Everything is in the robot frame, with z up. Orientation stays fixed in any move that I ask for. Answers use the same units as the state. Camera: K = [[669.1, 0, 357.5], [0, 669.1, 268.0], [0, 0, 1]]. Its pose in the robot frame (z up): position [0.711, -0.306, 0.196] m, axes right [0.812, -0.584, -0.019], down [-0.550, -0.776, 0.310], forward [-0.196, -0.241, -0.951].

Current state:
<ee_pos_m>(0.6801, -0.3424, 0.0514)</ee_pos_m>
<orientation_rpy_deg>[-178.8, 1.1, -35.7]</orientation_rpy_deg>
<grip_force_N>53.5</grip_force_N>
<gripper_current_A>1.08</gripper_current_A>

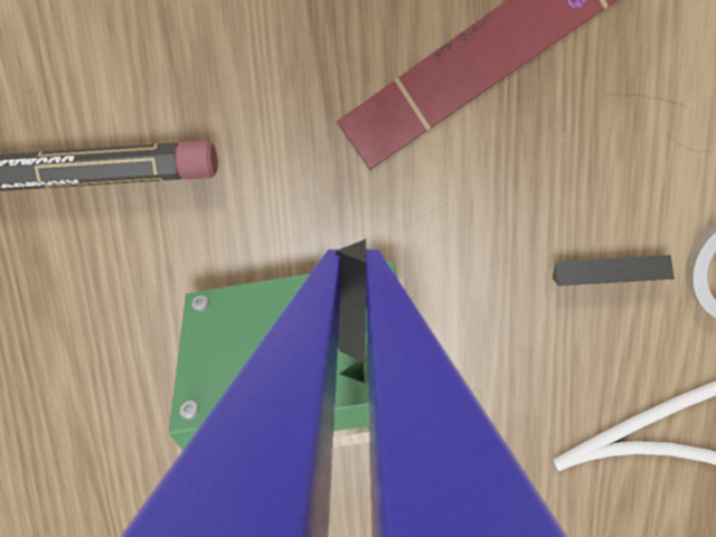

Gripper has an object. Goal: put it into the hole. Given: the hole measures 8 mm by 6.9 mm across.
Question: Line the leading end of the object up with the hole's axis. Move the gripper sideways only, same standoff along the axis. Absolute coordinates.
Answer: (0.6786, -0.3408, 0.0502)
